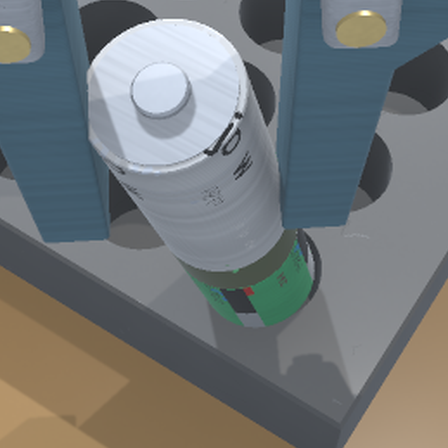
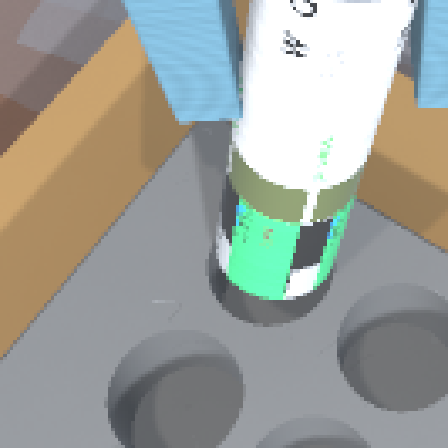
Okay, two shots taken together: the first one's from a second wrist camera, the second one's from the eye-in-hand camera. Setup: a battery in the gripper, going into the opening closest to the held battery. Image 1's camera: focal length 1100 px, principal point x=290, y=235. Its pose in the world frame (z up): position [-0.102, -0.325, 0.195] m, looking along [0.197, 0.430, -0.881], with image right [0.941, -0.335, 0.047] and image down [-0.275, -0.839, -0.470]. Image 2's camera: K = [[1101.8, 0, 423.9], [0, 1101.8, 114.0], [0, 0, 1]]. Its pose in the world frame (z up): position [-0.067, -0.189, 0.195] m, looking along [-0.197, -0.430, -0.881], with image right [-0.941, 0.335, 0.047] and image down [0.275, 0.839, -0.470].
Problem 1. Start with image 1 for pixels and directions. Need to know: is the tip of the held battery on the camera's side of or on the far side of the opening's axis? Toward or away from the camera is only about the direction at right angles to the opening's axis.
Camera's side

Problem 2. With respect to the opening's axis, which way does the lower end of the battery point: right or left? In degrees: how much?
Right, 10°

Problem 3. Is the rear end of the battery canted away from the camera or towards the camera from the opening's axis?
Towards

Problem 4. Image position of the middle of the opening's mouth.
x=262, y=267

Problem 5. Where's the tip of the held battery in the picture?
x=258, y=272

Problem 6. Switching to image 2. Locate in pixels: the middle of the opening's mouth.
x=271, y=264

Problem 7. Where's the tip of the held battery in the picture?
x=276, y=246

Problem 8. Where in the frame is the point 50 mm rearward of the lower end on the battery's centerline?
x=325, y=35

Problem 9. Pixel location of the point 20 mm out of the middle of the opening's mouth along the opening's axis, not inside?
x=260, y=213

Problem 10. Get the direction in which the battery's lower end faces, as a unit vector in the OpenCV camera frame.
[-0.22, 0.59, 0.78]

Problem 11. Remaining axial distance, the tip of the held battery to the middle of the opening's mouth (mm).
2 mm

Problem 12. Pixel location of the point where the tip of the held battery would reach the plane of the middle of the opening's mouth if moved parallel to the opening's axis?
x=276, y=251

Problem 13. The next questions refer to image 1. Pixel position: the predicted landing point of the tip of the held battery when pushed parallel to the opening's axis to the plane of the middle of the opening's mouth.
x=257, y=278
